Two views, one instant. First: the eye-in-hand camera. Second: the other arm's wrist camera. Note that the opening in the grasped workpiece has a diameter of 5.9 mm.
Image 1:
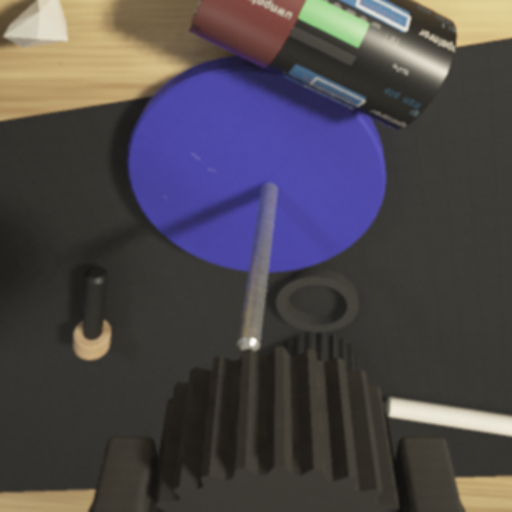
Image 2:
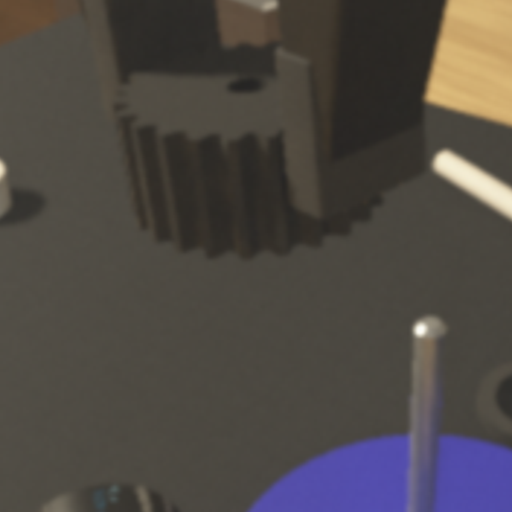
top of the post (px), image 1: (248,348)
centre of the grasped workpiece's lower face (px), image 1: (276,415)
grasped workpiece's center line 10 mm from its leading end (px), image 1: (276,481)
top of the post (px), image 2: (430,322)
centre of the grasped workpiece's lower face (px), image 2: (260,197)
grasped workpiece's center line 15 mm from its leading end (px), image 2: (248,98)
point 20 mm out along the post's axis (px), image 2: (436,223)
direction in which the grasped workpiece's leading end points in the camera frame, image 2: [0.05, 0.83, 0.55]
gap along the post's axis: 32.0 mm
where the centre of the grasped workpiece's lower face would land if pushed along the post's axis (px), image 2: (270,368)
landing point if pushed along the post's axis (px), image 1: (287,268)
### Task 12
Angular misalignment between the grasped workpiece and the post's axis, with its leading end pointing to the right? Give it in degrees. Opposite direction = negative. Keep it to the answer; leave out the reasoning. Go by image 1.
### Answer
-4
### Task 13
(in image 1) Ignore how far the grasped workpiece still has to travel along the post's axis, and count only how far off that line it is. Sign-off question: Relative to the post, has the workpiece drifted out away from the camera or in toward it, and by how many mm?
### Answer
In toward the camera, 28.7 mm
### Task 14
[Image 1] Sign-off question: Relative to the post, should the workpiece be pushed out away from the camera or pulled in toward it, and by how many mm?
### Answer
Out away from the camera, 28.7 mm
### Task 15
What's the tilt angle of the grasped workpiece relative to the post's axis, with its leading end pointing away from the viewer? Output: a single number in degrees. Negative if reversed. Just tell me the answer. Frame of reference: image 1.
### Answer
0
